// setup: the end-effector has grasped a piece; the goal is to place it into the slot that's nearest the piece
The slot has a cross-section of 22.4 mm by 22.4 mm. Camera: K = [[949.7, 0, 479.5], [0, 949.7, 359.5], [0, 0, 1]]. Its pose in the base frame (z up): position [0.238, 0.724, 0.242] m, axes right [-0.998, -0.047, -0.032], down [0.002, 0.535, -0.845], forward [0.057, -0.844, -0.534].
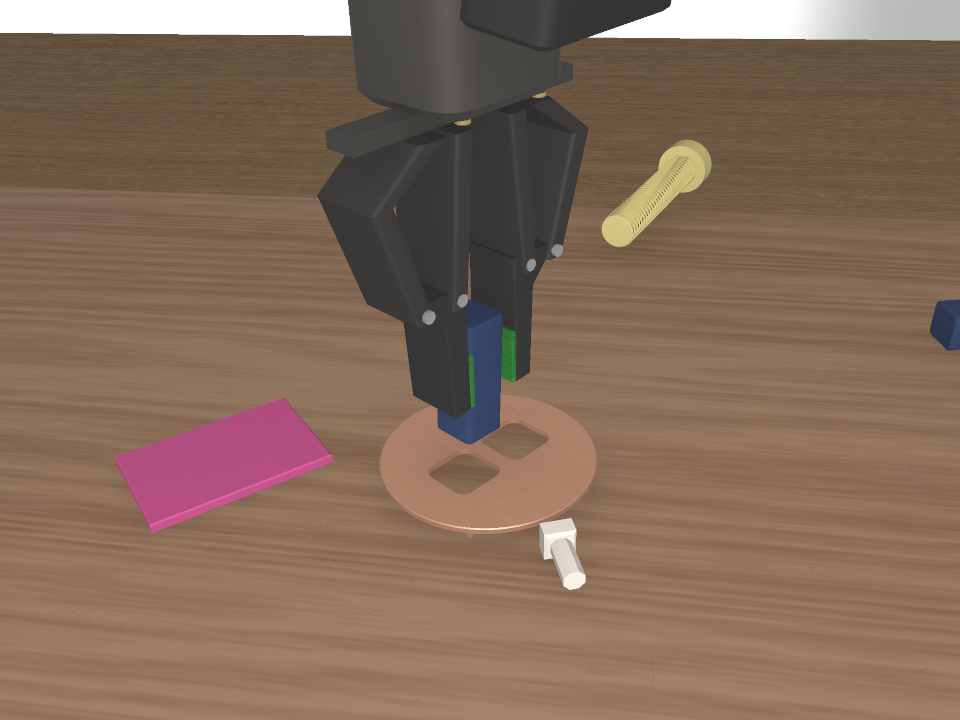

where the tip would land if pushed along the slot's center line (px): (470, 456)
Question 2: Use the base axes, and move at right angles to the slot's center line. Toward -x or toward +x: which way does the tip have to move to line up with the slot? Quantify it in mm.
+x, 1.9 mm
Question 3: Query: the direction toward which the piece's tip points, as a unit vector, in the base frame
[0.04, 0.05, -1.00]
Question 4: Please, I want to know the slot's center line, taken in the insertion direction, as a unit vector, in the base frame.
[0.00, 0.00, -1.00]
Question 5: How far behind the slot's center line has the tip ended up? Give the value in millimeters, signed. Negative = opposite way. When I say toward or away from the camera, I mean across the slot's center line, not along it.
8.7
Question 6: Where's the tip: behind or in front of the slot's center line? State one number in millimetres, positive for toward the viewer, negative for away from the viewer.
-8.7
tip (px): (468, 427)
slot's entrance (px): (464, 471)
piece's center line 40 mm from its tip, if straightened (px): (464, 339)
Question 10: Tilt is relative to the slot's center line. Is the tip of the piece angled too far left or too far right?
Too far left
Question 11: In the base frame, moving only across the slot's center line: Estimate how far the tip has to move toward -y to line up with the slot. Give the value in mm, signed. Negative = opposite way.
-8.9
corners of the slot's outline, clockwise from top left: (423, 472), (464, 446), (504, 470), (463, 497)
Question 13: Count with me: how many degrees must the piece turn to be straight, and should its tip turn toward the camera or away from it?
2 degrees, away from the camera.
